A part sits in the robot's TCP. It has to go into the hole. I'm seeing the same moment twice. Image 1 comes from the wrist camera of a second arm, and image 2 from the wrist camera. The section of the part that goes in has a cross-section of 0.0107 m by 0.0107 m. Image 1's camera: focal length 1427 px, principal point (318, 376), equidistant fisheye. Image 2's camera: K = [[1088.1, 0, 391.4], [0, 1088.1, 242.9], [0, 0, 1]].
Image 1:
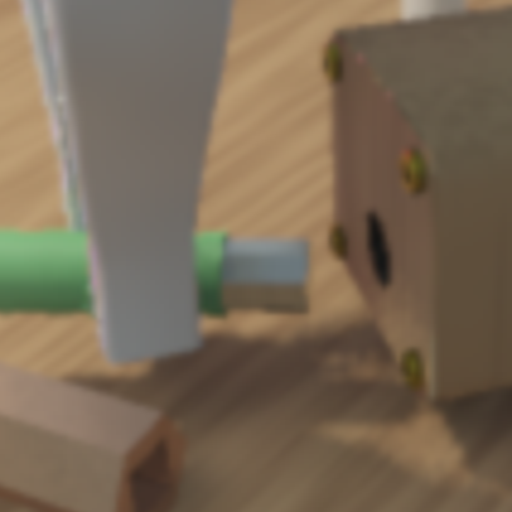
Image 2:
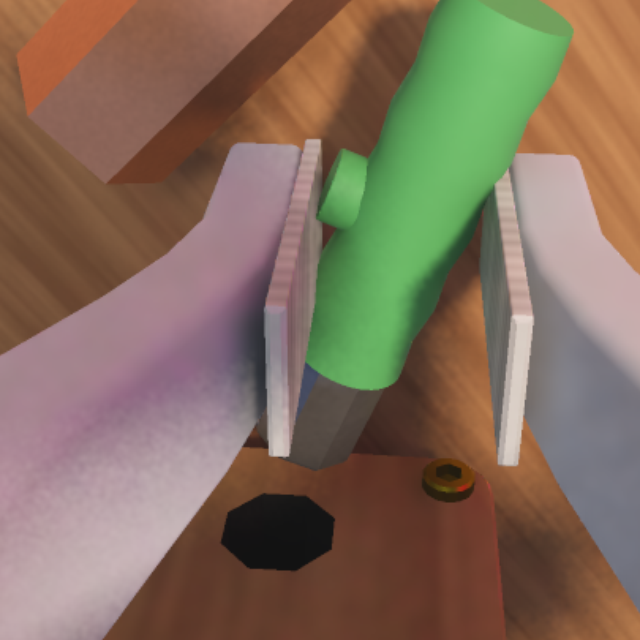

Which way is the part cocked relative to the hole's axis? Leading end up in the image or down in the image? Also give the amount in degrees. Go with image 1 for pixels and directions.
Down, 12°
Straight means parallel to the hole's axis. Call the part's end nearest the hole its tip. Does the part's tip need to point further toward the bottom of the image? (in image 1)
No
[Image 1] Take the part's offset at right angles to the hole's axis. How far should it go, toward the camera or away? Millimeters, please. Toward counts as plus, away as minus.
+3.9 mm
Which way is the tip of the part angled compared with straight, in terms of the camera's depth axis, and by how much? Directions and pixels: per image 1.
Toward the camera, 17°
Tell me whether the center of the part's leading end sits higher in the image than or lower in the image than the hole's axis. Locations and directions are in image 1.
Lower
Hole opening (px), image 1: (378, 249)
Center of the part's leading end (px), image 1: (310, 276)
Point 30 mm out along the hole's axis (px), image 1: (186, 285)
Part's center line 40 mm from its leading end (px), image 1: (57, 272)
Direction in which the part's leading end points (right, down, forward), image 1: [1.00, 0.03, -0.07]
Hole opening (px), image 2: (278, 530)
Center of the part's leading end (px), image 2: (302, 435)
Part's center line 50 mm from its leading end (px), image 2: (498, 36)
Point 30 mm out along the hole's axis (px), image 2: (280, 299)
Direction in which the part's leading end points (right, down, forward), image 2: [-0.40, 0.81, 0.44]
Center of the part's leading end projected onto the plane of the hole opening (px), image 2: (300, 507)
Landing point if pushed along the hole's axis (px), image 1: (374, 265)
